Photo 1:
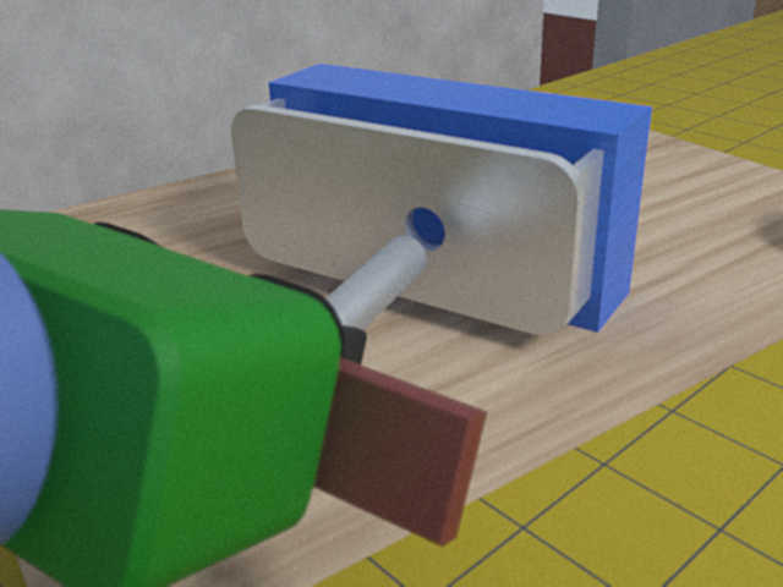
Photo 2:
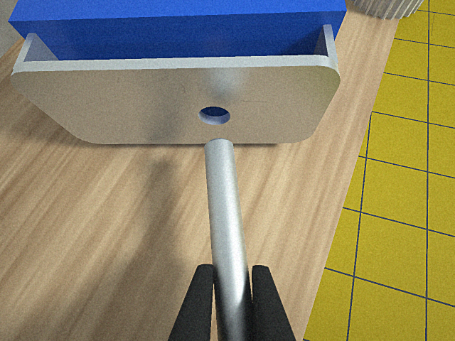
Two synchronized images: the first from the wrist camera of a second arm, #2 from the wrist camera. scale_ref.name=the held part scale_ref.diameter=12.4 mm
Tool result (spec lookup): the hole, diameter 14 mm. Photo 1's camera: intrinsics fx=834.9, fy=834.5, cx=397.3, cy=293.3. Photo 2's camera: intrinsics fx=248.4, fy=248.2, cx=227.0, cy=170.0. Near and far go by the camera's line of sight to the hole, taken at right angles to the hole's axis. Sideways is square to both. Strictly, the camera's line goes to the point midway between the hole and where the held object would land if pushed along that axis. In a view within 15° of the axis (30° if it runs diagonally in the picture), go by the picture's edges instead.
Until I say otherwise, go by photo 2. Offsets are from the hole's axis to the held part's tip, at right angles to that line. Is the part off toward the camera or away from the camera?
away from the camera
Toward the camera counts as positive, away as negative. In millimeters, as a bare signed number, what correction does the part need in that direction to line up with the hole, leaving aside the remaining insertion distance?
2
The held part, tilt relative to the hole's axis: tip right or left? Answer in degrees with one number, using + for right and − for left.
-7
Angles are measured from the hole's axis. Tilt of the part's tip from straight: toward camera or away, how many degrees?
Away, 2°
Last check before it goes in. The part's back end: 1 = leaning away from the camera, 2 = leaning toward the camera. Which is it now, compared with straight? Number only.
2
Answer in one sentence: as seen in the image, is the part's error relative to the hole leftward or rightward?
Its error is rightward.
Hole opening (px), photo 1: (424, 229)
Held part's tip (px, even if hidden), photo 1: (409, 253)
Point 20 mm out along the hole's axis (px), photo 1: (388, 255)
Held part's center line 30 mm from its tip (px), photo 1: (360, 299)
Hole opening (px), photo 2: (214, 116)
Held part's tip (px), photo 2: (218, 143)
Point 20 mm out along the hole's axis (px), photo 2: (212, 158)
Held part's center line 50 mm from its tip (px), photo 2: (230, 268)
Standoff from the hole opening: 12 mm
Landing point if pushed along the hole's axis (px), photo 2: (219, 119)
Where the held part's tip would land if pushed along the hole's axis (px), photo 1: (430, 238)
